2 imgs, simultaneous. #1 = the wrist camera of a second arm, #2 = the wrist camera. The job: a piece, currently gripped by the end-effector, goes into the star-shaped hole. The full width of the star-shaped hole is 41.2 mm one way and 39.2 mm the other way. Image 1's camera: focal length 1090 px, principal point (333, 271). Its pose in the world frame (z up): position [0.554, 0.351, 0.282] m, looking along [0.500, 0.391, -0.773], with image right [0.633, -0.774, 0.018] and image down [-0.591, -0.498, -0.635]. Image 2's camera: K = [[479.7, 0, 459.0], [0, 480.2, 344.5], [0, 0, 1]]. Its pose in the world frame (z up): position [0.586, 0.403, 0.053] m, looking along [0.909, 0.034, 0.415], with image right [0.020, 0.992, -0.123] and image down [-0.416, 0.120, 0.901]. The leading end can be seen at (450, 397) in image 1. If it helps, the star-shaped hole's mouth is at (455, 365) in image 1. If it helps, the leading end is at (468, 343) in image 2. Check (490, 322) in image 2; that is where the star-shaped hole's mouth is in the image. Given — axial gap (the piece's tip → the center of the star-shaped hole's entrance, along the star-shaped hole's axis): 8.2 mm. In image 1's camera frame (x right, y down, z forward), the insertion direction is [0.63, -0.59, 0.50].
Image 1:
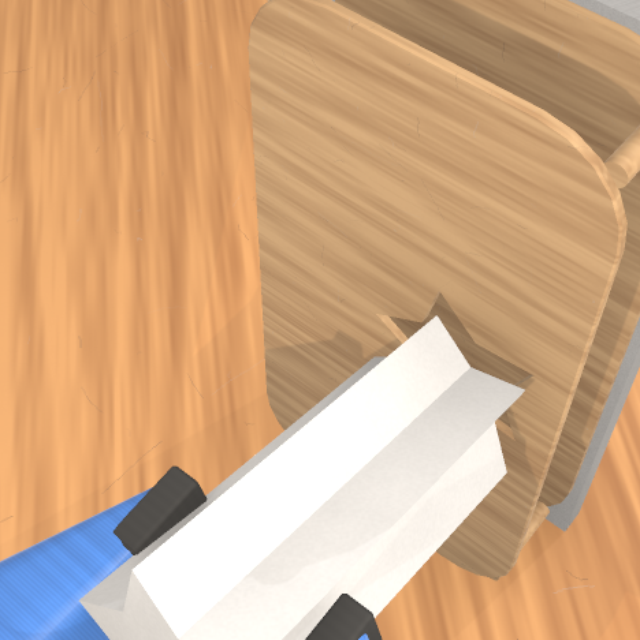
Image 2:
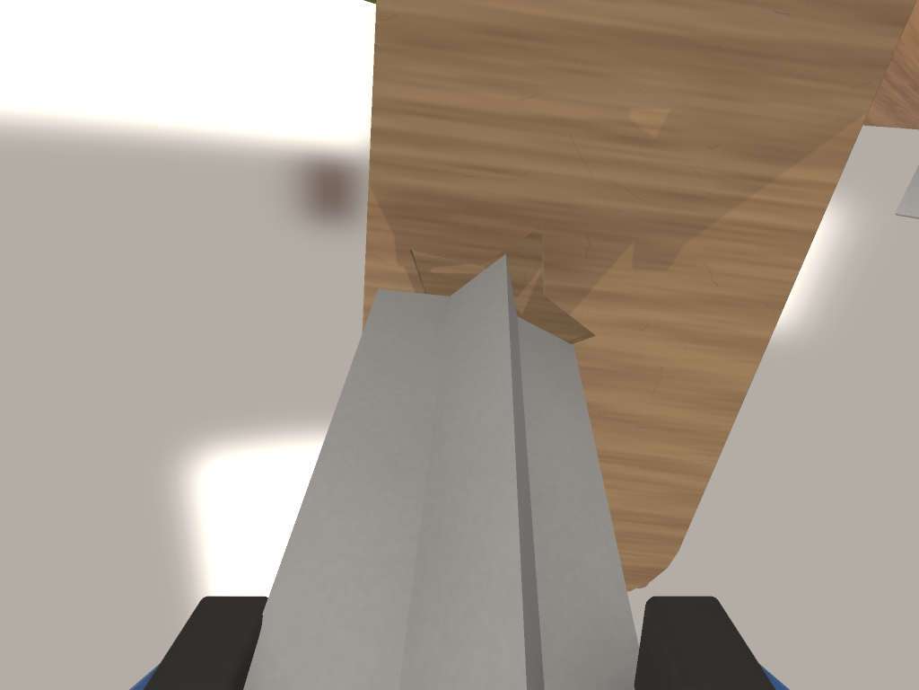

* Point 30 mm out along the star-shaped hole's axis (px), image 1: (369, 459)
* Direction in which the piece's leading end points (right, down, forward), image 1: [0.61, -0.43, 0.67]
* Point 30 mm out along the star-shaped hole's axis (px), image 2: (499, 399)
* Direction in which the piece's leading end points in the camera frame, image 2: [0.05, -0.62, 0.79]
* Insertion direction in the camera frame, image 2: [0.02, -0.42, 0.91]
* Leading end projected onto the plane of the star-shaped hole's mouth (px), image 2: (468, 326)
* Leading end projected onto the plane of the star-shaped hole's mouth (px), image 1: (472, 372)

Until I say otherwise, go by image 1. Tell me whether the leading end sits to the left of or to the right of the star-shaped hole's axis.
Right

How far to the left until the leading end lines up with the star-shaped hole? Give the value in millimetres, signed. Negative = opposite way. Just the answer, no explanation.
3.7

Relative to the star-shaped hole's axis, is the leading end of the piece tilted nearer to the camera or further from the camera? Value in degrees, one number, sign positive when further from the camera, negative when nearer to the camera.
13

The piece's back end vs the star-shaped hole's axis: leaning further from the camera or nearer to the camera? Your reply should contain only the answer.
Nearer

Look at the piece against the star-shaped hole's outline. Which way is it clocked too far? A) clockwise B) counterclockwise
B

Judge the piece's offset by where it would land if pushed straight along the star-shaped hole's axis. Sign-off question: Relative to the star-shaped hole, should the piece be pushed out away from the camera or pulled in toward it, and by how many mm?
Out away from the camera, 2.6 mm

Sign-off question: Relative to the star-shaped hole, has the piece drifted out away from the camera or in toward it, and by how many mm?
In toward the camera, 2.6 mm

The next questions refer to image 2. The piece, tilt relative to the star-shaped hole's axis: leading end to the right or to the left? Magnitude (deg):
Right, 3°

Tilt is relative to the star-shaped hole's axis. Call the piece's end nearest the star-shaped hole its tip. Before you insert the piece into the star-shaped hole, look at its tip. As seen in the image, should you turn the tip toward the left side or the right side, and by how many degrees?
The left side, 3 degrees
